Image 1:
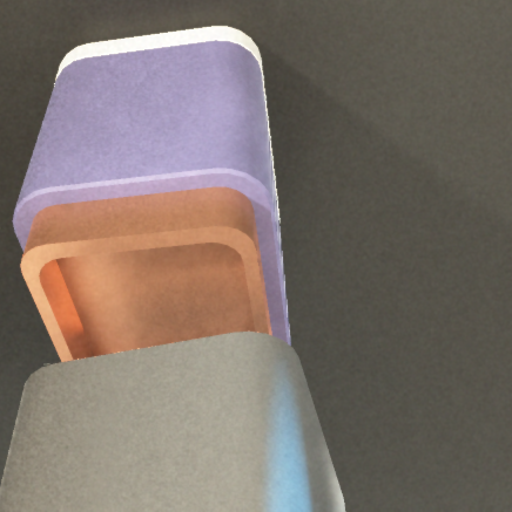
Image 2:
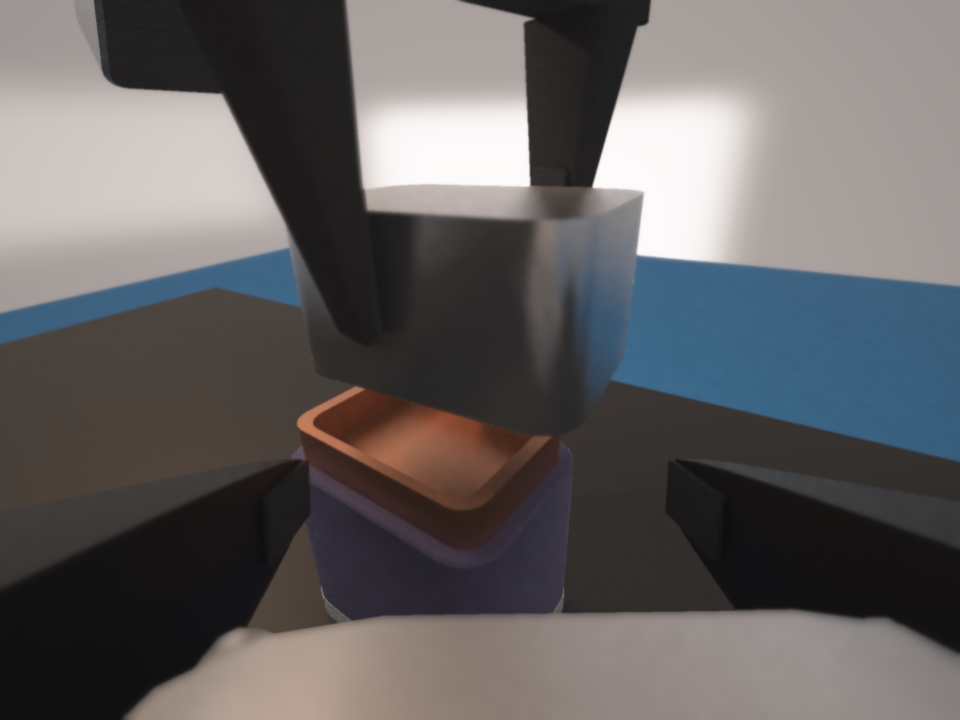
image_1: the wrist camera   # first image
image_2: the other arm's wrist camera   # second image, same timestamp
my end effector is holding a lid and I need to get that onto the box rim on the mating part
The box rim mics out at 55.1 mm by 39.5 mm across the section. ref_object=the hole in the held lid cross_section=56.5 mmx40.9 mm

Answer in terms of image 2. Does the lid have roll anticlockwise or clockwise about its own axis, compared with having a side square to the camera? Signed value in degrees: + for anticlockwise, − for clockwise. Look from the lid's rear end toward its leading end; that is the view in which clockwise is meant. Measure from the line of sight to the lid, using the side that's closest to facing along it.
-30.7

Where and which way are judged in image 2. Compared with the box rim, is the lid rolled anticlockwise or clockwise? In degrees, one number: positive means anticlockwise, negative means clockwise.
7.0

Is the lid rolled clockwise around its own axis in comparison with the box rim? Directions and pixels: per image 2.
no

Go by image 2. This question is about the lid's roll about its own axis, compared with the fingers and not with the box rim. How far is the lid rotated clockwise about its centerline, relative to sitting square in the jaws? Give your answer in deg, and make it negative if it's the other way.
-16.8

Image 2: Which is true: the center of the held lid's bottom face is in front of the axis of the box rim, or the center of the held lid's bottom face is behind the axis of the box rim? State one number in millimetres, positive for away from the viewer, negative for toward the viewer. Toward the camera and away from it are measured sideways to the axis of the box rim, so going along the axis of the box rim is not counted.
-2.2

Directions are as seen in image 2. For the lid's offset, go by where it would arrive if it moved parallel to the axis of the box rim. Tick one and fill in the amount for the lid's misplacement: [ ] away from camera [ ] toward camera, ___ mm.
Toward camera, 2.2 mm

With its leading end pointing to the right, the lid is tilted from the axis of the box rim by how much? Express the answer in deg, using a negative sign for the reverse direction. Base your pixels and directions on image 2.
0.0

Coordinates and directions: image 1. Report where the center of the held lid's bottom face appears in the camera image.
(197, 452)

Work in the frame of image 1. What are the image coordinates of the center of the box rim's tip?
(161, 344)

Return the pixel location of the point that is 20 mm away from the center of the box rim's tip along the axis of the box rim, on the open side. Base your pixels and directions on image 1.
(155, 440)

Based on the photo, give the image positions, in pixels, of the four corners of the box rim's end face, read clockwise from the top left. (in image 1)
(10, 248), (252, 222), (282, 421), (94, 436)

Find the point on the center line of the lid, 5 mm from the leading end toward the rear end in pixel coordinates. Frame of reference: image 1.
(197, 479)

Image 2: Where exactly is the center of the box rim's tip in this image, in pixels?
(427, 419)

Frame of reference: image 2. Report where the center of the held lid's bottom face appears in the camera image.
(471, 356)

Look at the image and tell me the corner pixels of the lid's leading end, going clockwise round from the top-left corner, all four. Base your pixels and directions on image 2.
(296, 370), (419, 307), (632, 344), (568, 449)

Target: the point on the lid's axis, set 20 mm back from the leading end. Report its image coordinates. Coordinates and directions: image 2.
(468, 267)

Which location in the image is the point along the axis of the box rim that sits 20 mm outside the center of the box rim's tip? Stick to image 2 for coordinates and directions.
(421, 342)

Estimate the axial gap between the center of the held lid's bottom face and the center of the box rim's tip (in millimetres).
16.9

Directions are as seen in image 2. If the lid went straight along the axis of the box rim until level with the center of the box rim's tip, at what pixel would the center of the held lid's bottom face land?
(473, 421)

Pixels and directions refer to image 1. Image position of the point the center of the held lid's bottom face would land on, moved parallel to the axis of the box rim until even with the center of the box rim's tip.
(199, 374)

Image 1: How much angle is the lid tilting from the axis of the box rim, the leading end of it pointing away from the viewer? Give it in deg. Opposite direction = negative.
0.0
